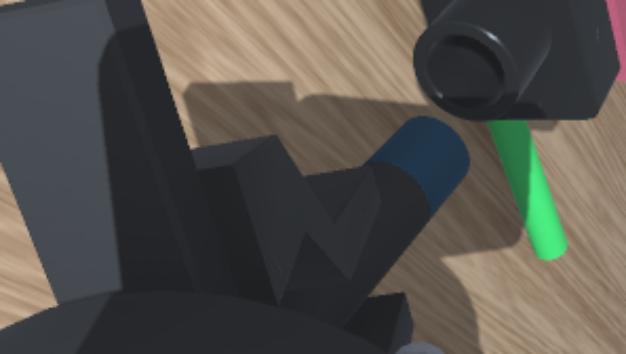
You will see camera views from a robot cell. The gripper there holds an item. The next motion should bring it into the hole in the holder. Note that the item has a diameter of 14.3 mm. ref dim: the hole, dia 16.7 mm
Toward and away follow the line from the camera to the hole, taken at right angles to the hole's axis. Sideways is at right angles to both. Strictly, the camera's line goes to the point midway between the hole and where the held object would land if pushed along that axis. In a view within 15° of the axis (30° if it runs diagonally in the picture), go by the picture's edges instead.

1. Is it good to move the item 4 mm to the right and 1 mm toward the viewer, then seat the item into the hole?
No. That move goes the wrong way. Tilt the item's tail end 4° to the right, pivoting on its tip. Move the item 4 mm to the left and 1 mm toward the viewer. Then slide it straight in.
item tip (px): (434, 149)
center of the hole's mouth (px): (464, 73)
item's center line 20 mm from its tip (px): (374, 217)
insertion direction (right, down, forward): [0.39, -0.49, 0.78]
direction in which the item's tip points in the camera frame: [0.44, -0.45, 0.78]
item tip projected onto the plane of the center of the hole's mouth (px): (478, 91)
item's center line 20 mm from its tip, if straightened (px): (380, 222)
